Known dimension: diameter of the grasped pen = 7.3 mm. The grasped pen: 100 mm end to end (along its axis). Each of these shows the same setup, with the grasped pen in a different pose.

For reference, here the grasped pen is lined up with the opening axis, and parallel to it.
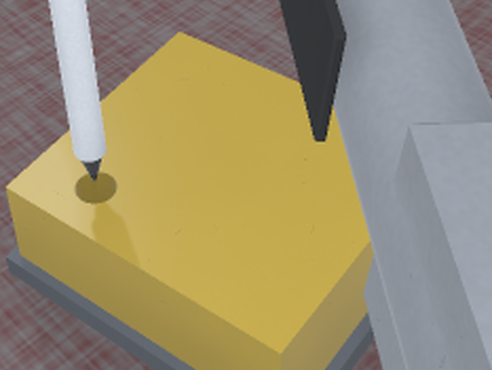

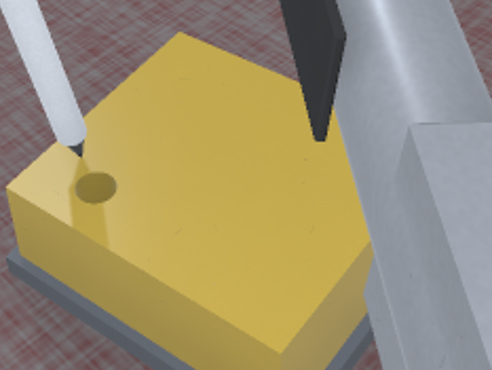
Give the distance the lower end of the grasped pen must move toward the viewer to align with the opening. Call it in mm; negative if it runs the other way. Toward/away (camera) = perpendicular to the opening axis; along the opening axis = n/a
10.4
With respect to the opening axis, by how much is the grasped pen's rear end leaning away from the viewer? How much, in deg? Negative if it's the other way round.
-9

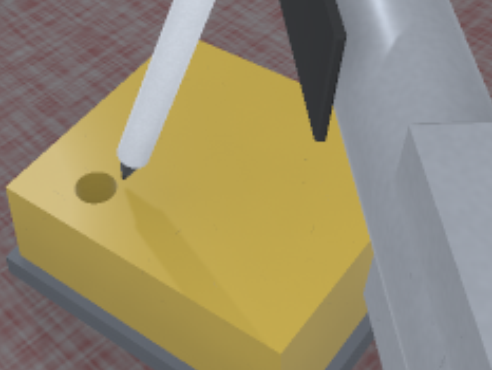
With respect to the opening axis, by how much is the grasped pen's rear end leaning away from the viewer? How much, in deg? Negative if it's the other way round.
-10

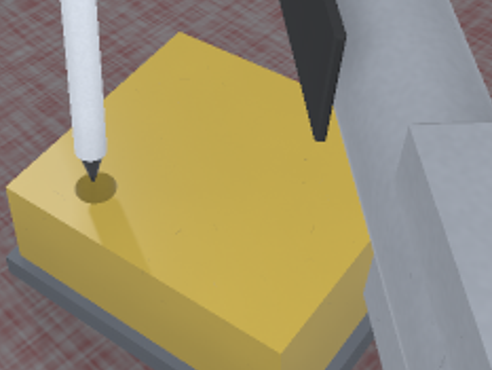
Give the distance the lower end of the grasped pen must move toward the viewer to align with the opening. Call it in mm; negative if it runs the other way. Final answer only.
2.0
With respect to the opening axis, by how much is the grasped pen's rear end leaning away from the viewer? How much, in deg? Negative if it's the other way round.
2

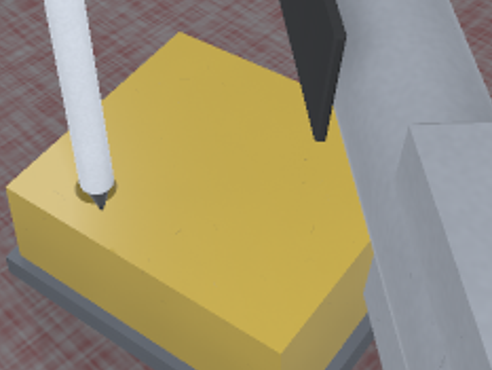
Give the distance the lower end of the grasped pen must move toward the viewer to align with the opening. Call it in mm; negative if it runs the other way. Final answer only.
-12.5
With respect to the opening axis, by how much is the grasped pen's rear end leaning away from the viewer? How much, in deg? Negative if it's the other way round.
-3

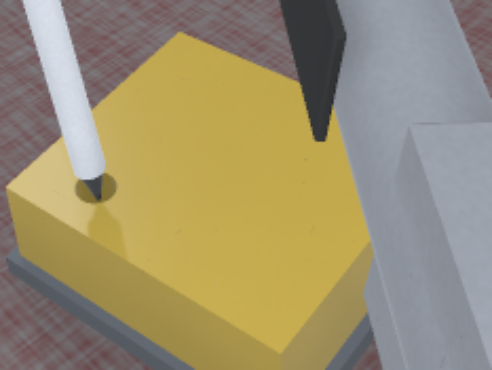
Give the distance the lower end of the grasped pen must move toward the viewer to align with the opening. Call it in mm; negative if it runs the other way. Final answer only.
-4.1
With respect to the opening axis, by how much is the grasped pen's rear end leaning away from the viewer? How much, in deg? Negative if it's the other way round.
6

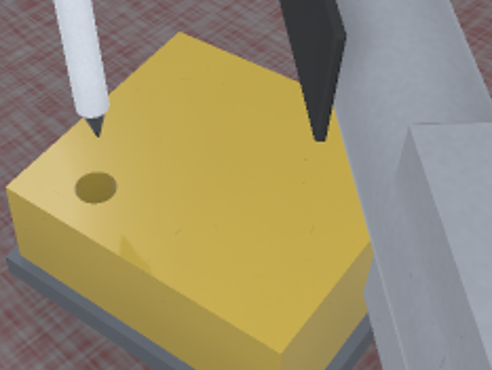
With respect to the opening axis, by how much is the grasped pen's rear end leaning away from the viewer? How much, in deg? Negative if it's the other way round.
-2

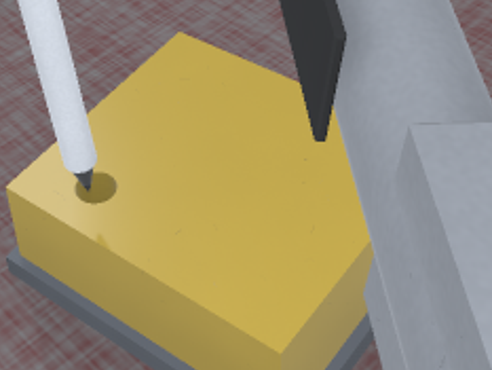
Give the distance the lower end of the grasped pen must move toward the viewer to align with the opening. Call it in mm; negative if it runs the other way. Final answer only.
-7.1
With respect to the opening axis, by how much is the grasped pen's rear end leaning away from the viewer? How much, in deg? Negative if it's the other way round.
0
